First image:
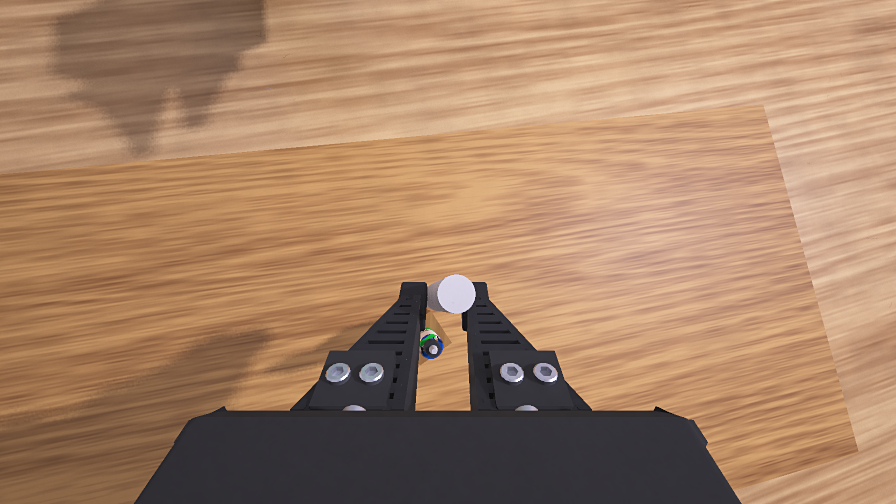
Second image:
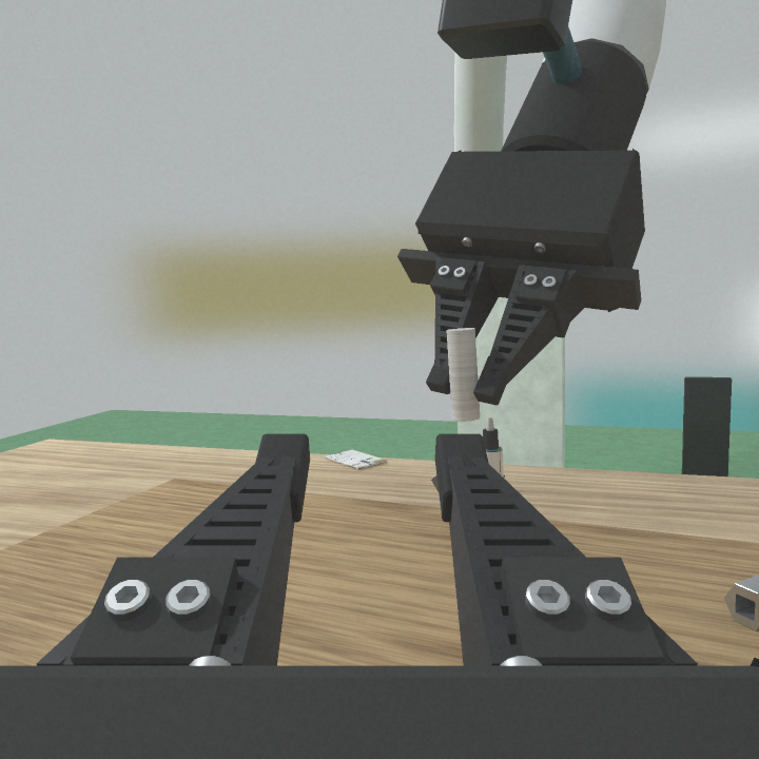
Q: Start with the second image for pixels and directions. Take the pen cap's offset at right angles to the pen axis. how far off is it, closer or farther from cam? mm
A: closer, 20.4 mm

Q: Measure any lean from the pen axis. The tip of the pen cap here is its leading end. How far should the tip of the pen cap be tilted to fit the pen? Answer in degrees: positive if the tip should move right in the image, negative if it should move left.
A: -2.2°

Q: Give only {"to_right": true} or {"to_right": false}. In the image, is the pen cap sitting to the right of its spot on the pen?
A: {"to_right": false}

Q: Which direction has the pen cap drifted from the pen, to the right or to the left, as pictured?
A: It has drifted to the left.
